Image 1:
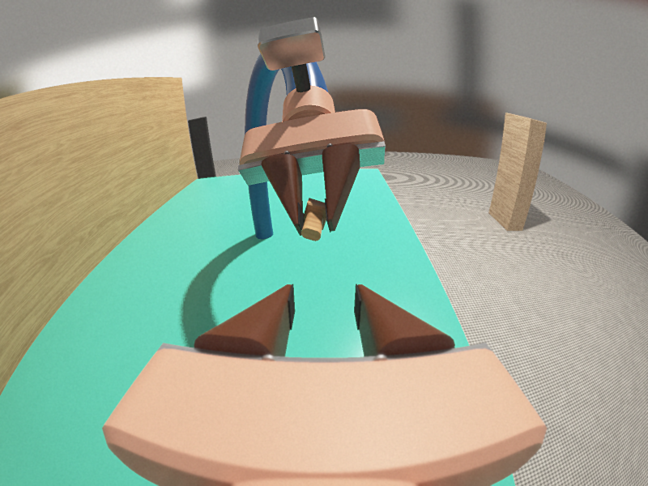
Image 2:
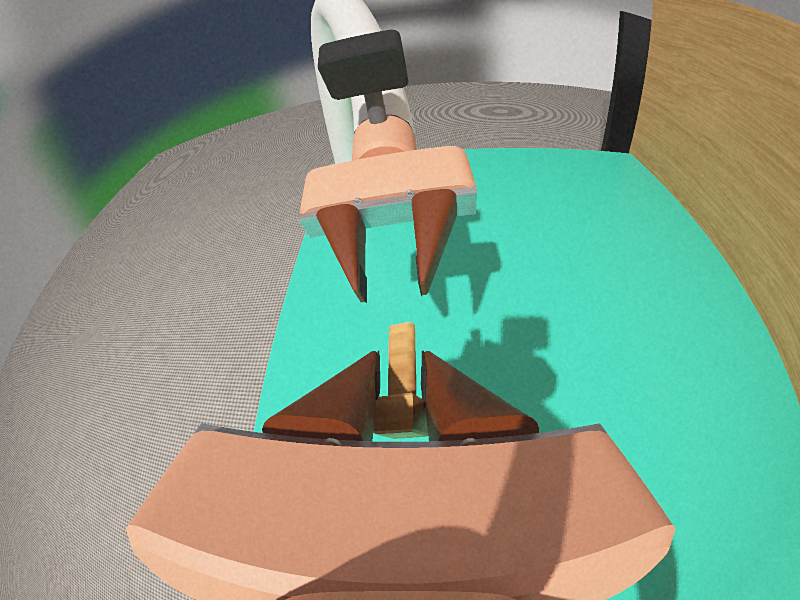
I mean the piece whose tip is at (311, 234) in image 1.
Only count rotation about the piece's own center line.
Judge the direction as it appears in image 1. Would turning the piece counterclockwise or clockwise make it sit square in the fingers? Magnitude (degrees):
26.3 degrees counterclockwise

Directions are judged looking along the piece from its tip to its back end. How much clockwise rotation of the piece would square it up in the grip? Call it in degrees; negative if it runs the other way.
-26.3

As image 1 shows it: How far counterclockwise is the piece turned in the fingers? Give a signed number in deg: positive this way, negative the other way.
-26.3

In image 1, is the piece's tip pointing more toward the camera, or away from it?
Toward

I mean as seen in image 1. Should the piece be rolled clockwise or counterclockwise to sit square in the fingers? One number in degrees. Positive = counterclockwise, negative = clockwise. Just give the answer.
26.3
